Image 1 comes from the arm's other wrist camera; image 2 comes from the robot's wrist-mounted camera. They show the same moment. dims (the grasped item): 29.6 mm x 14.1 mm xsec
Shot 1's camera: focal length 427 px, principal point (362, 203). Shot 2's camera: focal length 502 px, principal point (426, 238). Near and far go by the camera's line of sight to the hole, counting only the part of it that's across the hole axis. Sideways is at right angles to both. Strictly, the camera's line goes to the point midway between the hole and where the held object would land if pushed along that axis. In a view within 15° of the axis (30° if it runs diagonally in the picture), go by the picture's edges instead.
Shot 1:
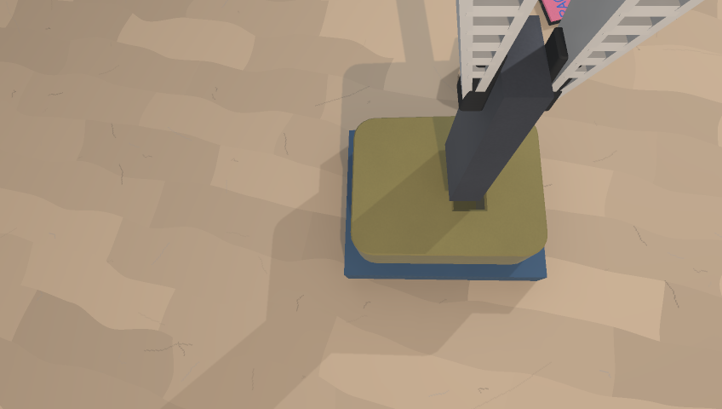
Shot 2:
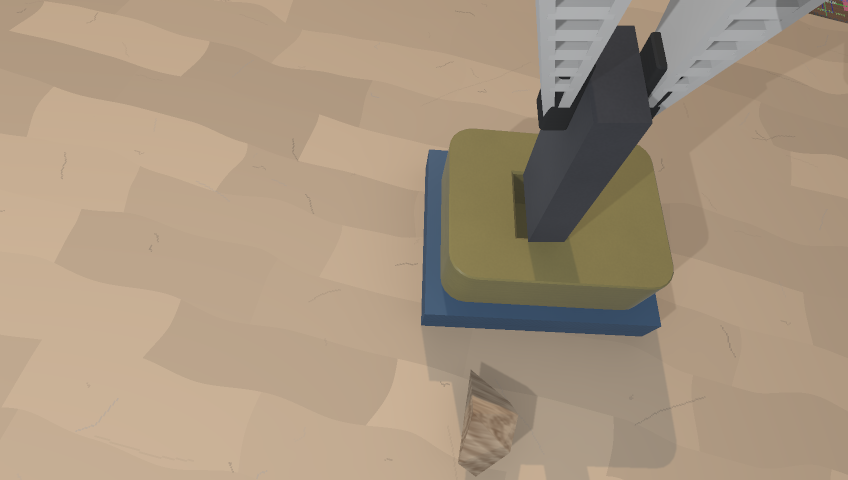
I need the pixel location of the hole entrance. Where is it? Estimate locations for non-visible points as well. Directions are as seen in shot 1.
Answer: (468, 179)

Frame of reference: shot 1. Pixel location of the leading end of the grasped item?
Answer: (461, 171)

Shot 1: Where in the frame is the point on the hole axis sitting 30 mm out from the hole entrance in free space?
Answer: (478, 155)

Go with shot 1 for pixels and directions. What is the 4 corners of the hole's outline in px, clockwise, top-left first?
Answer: (451, 150), (481, 149), (485, 209), (453, 209)

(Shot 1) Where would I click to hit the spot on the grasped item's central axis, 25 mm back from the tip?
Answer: (474, 146)

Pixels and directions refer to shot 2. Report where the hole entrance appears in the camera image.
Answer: (532, 204)

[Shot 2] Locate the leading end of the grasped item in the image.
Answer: (543, 207)

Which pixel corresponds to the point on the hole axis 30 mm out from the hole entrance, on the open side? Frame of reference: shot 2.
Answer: (557, 163)

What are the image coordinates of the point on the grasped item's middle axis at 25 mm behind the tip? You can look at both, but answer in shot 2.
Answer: (558, 178)

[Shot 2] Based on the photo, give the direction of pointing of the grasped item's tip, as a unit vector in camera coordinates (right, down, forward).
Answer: [0.00, 0.35, 0.94]

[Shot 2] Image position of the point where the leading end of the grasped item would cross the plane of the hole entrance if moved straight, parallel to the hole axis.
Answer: (540, 210)

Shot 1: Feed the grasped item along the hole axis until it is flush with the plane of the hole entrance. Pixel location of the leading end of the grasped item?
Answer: (461, 174)

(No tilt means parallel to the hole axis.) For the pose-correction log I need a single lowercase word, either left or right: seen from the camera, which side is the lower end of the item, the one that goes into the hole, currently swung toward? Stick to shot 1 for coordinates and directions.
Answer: left

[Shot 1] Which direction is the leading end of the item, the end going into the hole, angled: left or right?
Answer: left

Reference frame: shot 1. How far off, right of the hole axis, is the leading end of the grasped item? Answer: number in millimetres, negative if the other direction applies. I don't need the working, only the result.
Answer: -3.9

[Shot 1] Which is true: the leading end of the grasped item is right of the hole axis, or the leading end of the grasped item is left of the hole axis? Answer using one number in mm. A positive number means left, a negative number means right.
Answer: 3.9

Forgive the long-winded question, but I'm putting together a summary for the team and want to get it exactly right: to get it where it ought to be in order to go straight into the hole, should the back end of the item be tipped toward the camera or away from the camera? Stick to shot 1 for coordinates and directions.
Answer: Toward

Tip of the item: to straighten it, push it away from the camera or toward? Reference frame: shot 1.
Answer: Away
